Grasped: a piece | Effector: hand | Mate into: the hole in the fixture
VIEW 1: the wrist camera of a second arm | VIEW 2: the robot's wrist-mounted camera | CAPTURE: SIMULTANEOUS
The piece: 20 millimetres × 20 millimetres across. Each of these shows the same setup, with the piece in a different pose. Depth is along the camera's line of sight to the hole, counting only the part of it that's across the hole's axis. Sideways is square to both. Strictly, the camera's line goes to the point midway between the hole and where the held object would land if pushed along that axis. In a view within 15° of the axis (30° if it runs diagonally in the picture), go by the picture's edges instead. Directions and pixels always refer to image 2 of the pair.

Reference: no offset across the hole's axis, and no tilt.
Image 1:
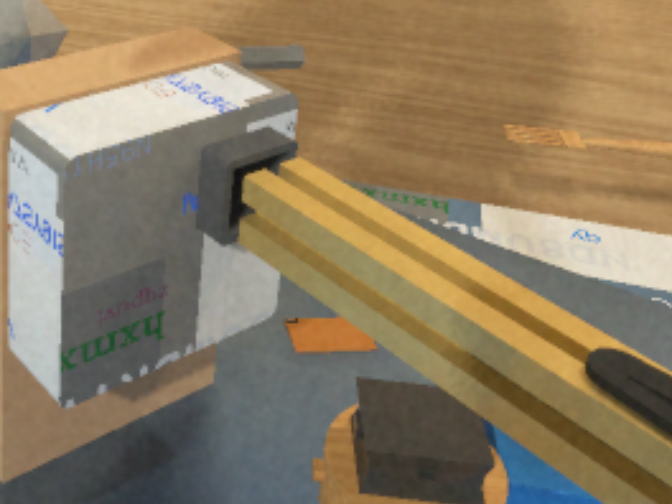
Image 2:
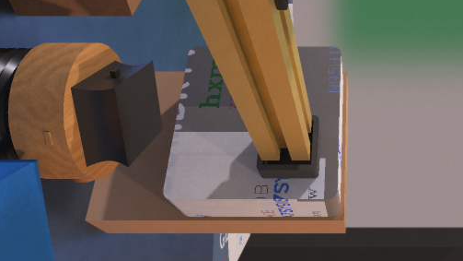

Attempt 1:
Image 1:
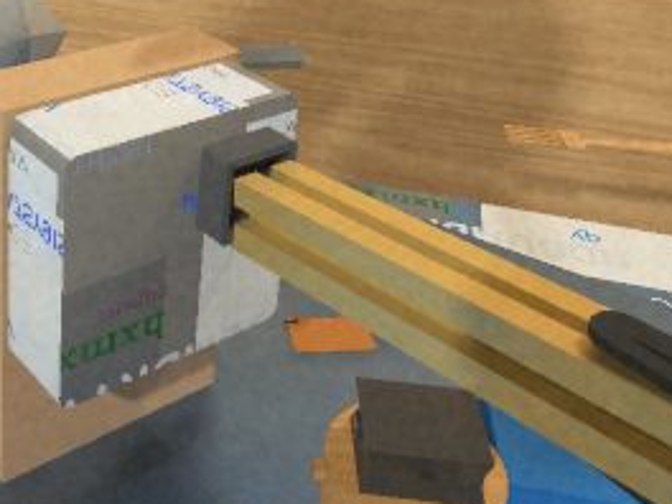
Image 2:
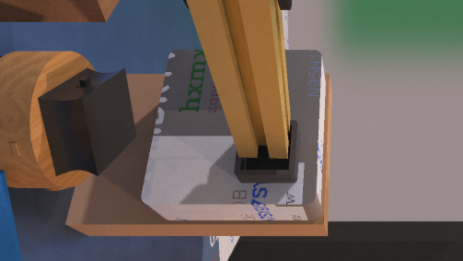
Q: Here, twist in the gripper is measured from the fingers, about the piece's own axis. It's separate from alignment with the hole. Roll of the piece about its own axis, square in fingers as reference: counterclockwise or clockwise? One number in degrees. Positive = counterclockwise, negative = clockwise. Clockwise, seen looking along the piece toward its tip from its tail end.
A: 0
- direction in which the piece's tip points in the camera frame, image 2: [-0.09, 0.45, 0.89]
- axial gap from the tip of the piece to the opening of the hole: 5 mm

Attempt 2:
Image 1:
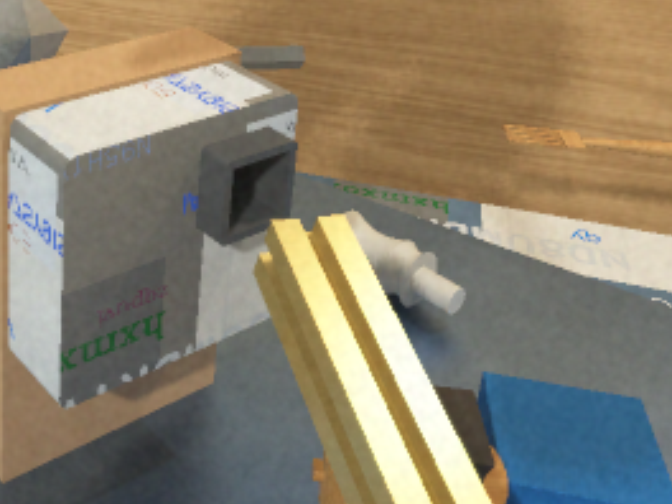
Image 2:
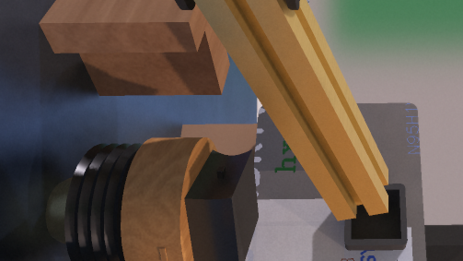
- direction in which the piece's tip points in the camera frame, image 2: [0.32, 0.69, 0.65]
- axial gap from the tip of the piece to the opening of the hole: 18 mm

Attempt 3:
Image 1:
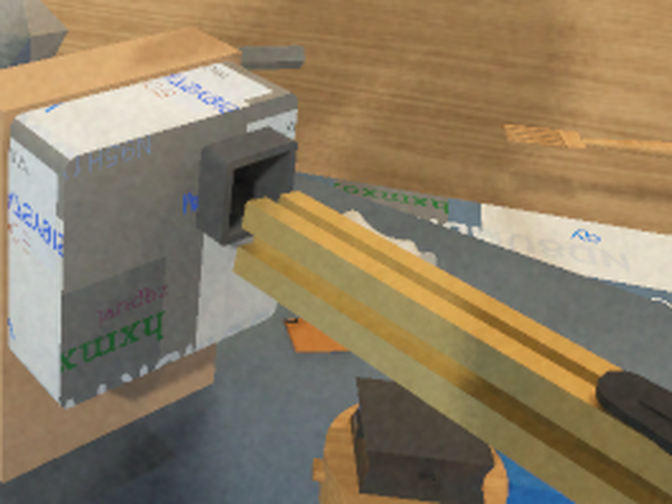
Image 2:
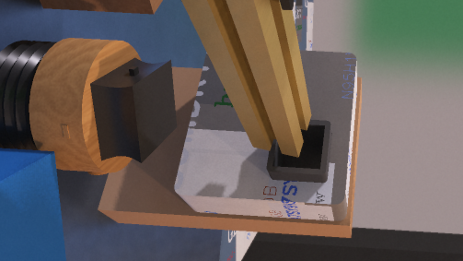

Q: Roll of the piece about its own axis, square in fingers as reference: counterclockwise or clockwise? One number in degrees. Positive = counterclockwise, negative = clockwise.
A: -13
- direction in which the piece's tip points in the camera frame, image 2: [-0.02, 0.43, 0.90]
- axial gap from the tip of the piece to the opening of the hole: 7 mm

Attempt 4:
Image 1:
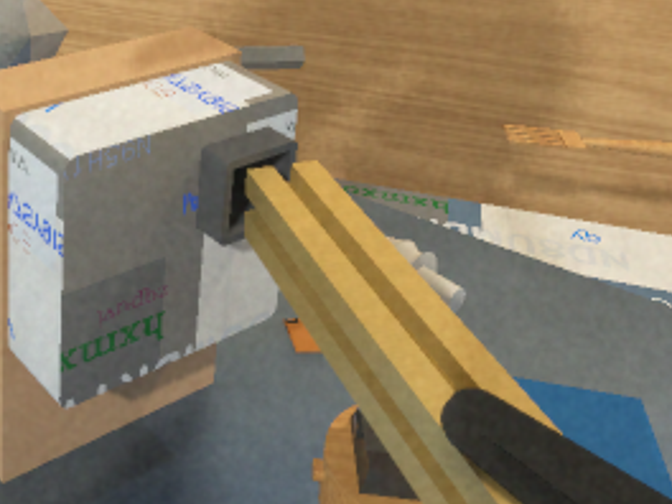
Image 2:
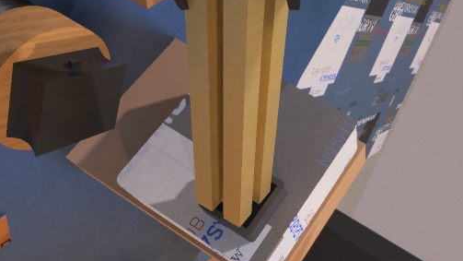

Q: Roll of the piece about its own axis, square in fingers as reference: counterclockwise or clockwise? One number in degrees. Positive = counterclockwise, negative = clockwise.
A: -27
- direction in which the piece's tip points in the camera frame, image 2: [-0.18, 0.70, 0.69]
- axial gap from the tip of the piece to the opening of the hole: 5 mm

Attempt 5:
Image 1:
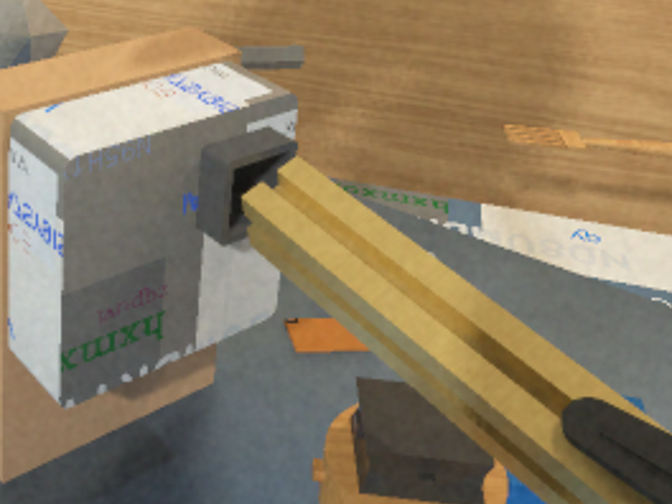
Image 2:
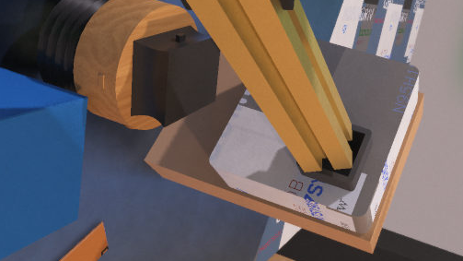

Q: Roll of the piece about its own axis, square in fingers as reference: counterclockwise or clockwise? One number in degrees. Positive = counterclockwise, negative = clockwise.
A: 1
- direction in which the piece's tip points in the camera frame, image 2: [0.18, 0.50, 0.85]
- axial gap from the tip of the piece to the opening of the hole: 3 mm
